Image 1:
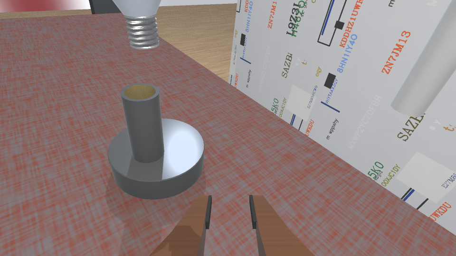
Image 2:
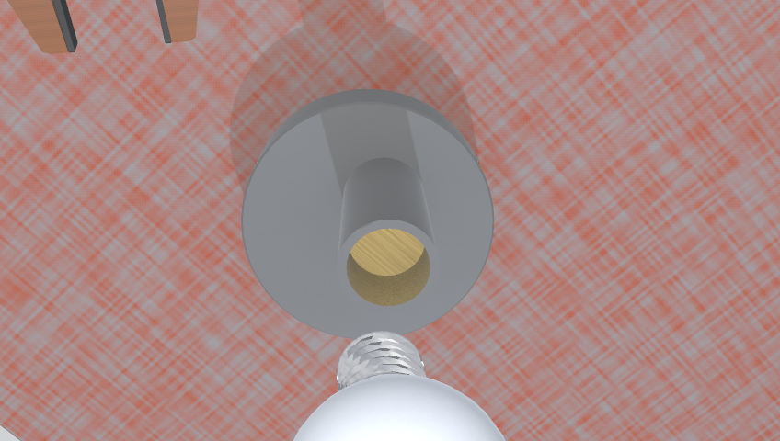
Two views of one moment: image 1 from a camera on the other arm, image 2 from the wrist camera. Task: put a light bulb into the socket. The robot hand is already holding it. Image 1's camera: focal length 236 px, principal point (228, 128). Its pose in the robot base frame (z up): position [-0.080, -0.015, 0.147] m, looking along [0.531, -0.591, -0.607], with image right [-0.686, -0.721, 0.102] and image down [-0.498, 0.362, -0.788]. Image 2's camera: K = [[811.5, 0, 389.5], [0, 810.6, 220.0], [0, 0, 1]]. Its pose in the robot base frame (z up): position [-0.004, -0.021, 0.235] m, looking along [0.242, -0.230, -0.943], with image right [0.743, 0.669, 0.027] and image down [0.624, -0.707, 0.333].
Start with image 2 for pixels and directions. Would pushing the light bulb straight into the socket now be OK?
No. Tilt the light bulb's rear end 3.4 degrees to the left, pivoting on its leading end. Shift the light bulb 2.7 mm to the right and 10.0 mm toward the viewer. Then slide it straight in.
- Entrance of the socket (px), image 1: (140, 91)
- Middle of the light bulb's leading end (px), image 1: (145, 45)
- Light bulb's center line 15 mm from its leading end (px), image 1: (140, 17)
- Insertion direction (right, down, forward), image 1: [-0.10, 0.79, 0.61]
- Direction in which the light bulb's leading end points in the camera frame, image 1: [-0.04, 0.79, 0.61]
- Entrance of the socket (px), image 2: (388, 268)
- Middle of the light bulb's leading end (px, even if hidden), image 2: (379, 367)
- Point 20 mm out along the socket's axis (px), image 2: (391, 307)
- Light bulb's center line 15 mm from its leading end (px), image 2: (386, 410)
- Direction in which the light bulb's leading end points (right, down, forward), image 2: [-0.09, -0.33, 0.94]
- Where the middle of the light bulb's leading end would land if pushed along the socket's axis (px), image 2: (378, 309)
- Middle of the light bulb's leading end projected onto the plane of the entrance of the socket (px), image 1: (149, 84)
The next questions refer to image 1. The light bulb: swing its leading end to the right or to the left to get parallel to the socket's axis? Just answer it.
Left
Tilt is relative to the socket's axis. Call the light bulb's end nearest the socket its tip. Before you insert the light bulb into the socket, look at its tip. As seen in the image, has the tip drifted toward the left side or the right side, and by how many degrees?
The right side, 3.2 degrees
